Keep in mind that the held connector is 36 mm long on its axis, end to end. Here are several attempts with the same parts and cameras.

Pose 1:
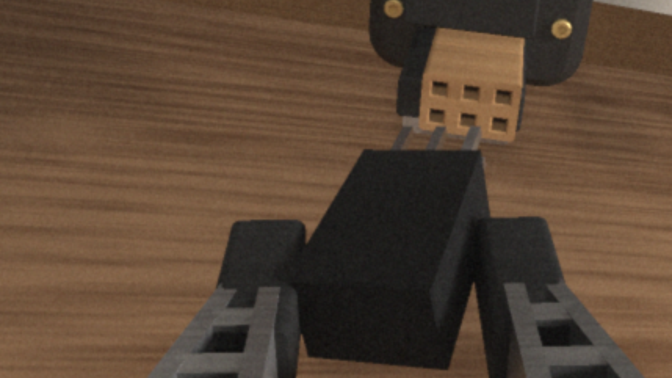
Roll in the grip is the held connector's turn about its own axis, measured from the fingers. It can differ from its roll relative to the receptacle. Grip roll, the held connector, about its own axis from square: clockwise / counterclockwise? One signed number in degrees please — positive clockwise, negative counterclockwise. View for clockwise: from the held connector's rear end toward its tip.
-11

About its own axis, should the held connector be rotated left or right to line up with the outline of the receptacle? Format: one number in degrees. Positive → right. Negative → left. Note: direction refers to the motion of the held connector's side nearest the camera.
14

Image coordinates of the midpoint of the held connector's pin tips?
[444, 145]

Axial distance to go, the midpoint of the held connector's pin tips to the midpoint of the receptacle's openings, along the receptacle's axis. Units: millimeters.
11.8 mm

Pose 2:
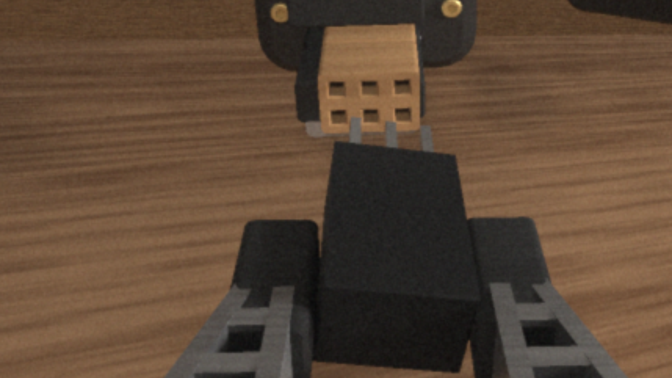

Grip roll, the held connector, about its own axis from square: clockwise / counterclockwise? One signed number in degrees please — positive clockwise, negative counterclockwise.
9

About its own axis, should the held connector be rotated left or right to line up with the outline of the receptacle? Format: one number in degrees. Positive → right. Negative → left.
-11

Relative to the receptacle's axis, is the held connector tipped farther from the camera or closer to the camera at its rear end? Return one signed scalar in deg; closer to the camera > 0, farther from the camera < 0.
0

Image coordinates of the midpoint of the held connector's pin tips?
[387, 140]

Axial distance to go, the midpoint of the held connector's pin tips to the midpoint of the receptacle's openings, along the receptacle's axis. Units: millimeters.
8.7 mm

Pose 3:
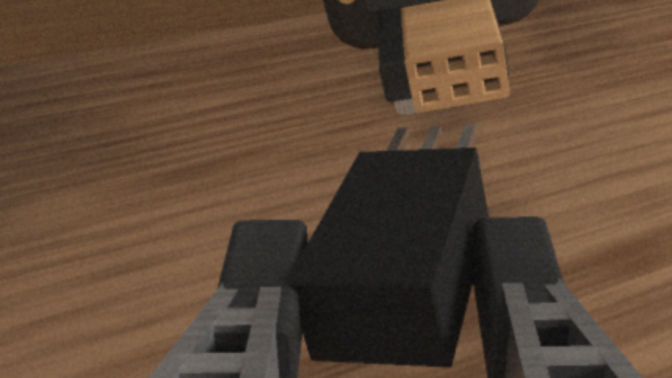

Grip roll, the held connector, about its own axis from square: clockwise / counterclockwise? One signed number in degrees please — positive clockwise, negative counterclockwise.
-12

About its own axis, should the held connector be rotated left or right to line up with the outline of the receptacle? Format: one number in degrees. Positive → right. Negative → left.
2

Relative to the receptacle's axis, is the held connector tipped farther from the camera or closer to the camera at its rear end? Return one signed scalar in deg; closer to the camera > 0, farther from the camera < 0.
7

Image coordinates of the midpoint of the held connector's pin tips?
[440, 145]

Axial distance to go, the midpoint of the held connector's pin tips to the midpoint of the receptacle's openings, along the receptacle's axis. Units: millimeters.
12.9 mm

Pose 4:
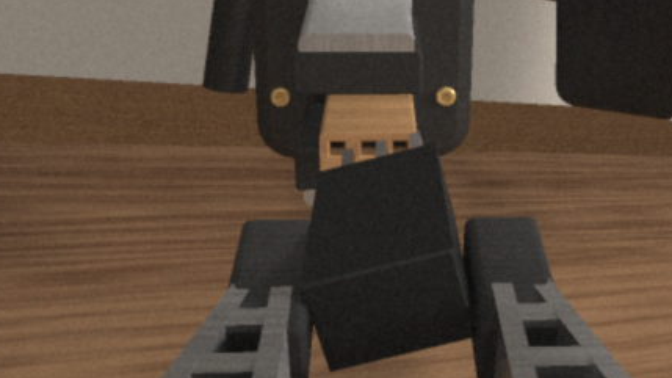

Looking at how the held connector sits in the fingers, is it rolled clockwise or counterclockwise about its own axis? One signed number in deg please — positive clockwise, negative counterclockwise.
-15

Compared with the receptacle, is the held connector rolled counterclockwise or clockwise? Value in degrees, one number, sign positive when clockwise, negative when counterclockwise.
-15

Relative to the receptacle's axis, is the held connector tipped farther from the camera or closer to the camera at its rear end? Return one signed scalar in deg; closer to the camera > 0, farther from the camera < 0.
0

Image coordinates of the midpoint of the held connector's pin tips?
[386, 160]

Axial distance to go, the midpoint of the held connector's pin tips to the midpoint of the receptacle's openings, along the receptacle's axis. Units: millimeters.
9.3 mm

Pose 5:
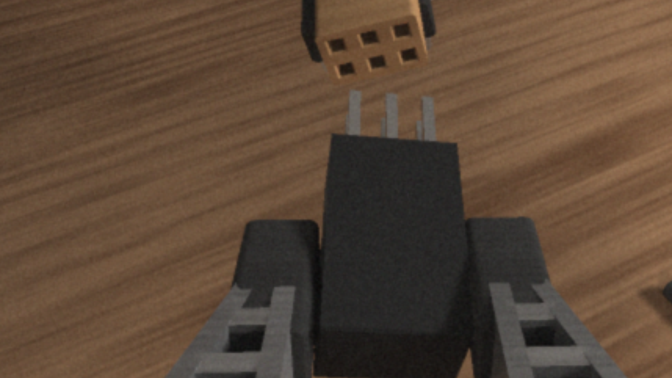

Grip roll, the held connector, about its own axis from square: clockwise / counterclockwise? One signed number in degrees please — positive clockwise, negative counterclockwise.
7

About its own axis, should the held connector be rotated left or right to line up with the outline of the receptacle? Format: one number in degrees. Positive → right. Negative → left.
-21

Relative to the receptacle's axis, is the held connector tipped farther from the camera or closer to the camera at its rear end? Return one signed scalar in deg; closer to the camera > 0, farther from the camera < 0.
-3

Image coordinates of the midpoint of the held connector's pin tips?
[388, 109]

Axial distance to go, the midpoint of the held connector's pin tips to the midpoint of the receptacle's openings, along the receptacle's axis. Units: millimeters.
12.6 mm

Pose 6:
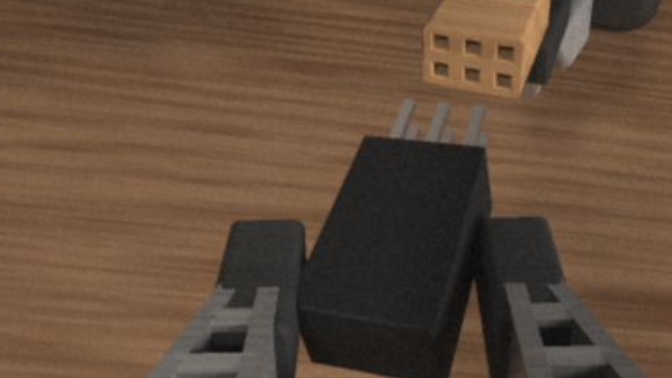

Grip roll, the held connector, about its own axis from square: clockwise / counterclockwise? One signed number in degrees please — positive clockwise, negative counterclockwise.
-10

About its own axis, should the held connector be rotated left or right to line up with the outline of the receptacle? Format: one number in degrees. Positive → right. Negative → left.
5

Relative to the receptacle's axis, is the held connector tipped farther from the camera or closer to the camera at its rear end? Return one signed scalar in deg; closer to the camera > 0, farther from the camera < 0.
-5

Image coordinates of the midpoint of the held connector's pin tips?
[447, 119]

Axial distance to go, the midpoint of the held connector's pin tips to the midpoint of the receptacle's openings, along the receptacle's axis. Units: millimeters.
12.6 mm

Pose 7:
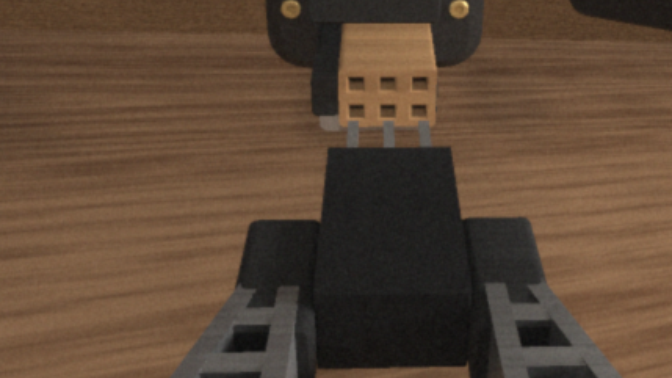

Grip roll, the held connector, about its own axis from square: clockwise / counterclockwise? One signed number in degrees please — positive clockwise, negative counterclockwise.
0

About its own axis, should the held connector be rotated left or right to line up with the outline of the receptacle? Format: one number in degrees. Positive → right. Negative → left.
0

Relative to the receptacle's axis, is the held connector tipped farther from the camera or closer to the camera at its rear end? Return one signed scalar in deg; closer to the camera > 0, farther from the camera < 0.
0

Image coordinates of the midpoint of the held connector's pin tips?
[388, 140]

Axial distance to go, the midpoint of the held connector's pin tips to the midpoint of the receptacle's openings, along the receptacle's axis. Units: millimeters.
11.9 mm

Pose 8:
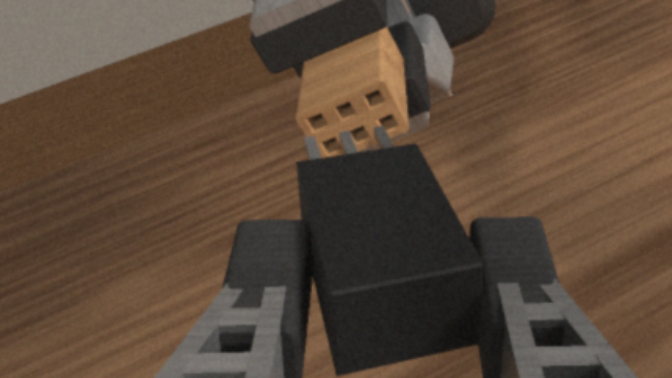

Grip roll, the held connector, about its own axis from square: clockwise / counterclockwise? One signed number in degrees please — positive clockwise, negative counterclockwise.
-2

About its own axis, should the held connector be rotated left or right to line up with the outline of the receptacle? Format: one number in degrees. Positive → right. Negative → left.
-24

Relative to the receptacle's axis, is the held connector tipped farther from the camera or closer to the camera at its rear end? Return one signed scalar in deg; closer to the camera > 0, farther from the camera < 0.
6

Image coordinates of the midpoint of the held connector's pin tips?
[345, 151]

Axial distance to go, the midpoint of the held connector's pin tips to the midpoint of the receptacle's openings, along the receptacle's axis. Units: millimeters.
10.9 mm
